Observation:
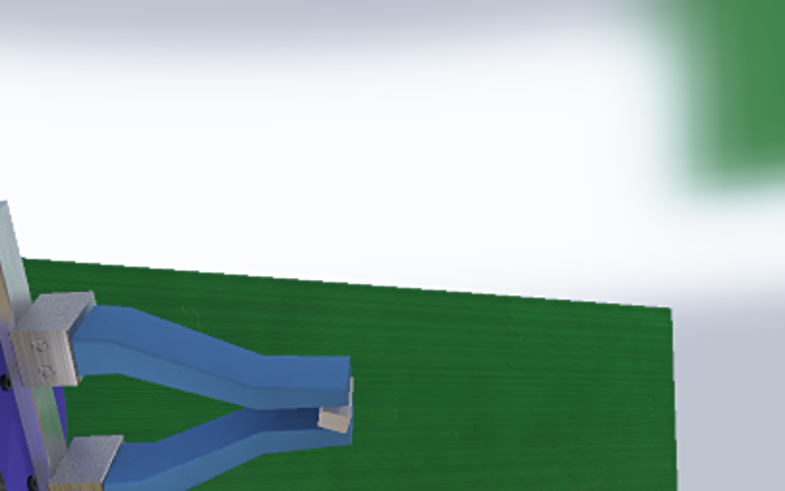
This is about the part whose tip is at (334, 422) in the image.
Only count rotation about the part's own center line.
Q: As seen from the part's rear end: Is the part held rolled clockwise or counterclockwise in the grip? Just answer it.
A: Counterclockwise

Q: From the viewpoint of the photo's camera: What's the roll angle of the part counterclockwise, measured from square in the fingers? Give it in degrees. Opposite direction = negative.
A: -19
